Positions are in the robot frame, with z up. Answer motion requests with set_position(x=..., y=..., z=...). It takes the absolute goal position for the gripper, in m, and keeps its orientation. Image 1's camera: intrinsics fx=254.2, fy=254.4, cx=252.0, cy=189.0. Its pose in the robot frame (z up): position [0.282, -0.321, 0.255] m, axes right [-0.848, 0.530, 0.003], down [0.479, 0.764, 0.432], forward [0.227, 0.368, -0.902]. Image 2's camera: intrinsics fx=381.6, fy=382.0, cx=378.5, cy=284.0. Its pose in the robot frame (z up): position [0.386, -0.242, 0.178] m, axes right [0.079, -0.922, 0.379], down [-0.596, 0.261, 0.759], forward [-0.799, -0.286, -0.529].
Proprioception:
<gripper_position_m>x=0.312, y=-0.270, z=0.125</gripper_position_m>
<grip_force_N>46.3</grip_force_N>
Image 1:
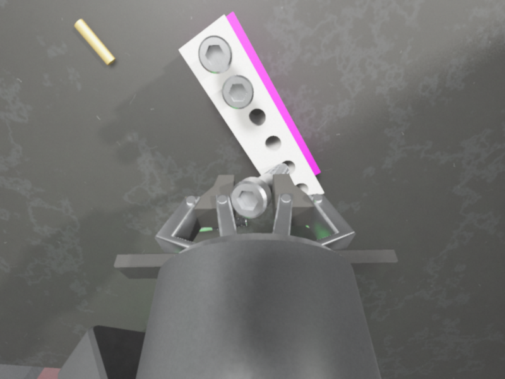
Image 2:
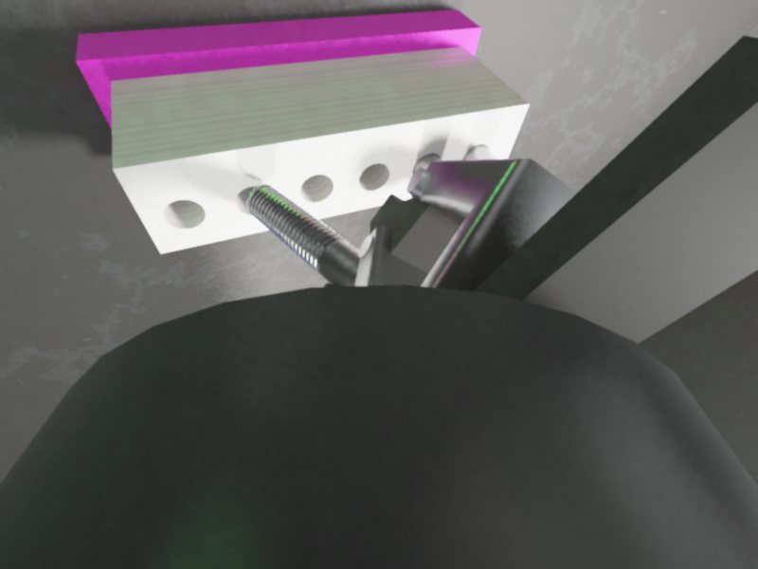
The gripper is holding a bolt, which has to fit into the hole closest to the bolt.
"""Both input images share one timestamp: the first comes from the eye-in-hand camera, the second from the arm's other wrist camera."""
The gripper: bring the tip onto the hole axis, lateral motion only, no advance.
set_position(x=0.308, y=-0.268, z=0.125)
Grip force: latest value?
46.3 N
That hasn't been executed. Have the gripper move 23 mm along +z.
set_position(x=0.312, y=-0.270, z=0.148)
